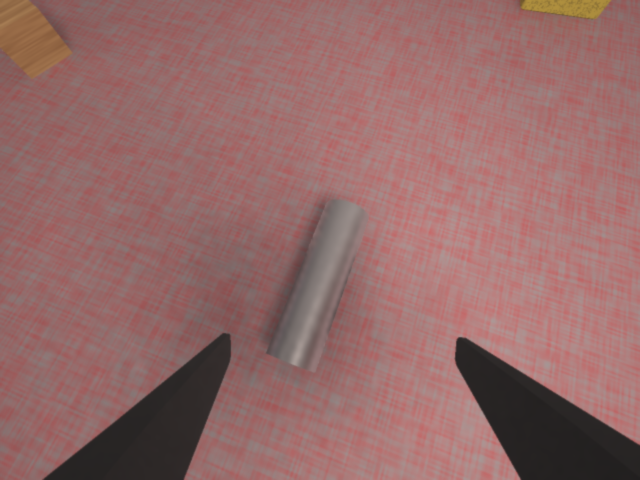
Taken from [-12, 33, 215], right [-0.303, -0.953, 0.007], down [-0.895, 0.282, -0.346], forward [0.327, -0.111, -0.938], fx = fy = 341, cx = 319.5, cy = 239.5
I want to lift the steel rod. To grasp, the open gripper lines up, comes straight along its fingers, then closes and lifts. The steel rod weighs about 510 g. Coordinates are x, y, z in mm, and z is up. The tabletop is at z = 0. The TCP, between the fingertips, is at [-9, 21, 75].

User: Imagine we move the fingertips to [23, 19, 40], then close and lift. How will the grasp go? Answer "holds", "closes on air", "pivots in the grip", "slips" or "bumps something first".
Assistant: closes on air

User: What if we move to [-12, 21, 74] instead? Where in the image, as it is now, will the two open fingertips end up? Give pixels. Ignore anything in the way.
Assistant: [233, 353] and [457, 356]

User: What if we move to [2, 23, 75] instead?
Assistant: [221, 321] and [440, 325]

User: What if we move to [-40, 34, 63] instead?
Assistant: [223, 438] and [448, 442]

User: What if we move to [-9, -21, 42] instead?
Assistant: [330, 321] and [507, 325]
